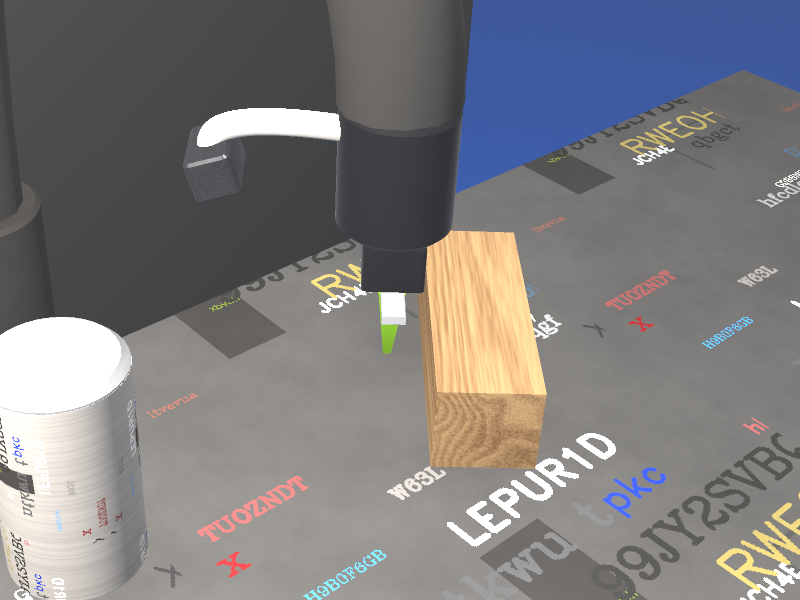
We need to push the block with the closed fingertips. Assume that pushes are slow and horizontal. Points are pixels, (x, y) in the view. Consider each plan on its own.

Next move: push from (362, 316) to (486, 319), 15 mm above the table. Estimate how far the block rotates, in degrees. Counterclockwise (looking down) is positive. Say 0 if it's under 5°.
-27

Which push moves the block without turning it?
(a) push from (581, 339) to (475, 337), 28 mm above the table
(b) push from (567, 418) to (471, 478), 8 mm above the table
(a)

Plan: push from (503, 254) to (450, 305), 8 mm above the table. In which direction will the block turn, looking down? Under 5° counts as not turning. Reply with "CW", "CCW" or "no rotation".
CCW

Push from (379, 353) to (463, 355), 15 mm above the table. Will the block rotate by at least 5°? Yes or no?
No

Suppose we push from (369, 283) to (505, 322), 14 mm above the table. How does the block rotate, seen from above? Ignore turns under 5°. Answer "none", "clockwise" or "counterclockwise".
clockwise

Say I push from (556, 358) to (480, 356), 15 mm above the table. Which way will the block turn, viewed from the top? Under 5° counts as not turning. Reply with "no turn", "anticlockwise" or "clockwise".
no turn

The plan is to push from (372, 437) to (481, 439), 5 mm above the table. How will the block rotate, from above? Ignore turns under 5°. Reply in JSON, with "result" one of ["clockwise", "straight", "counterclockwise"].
{"result": "counterclockwise"}

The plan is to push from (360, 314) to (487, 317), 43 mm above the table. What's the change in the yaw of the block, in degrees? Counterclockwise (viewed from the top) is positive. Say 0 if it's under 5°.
0

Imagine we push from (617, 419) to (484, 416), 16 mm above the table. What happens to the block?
It slides, and turns clockwise by about 20° (seen from above).

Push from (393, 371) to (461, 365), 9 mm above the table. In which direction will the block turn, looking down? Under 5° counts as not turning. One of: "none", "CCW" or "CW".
none
